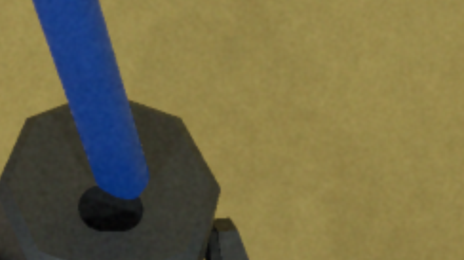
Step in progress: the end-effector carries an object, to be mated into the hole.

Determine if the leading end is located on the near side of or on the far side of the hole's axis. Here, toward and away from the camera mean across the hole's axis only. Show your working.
Leading end at [125, 187], hole at [110, 208]
Gap along the axis ≈ 4.8 mm
Pushed straight in, it lands at [123, 202]
Its miss has a component of 7.7 px to the far side
Scale that way ≈ 6.1 px/mm
Offset = 7.7 / 6.1 = 1.3 mm
=> Far side
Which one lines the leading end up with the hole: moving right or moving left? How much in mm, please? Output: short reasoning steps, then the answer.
Leading end at [125, 187], hole at [110, 208]
Gap along the axis ≈ 4.8 mm
Pushed straight in, it lands at [123, 202]
Its miss has a component of 12.3 px right
Scale that way ≈ 6.7 px/mm
Offset = 12.3 / 6.7 = 1.8 mm
=> Left, 1.8 mm
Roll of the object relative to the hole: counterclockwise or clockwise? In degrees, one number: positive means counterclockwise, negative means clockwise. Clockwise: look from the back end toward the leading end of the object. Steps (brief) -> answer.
Across its leading end, its midline runs from [110, 184] to [141, 190]
Matched to the hole, that would run from [109, 189] to [142, 186]
So it's rolled about 18° clockwise
=> -18
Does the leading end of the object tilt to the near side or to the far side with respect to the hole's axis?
Far side
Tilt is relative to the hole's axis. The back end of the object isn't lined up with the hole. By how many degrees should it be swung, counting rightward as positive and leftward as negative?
+12°
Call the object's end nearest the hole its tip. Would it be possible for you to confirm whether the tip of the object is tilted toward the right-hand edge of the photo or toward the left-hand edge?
It is tilted toward the right-hand edge.
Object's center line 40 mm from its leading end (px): [80, 47]
